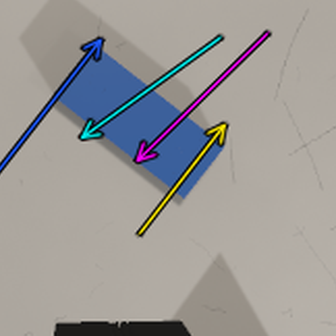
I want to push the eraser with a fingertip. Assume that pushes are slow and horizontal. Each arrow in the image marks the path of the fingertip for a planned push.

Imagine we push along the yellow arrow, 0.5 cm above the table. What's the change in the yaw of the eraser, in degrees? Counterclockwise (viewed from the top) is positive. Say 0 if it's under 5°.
58
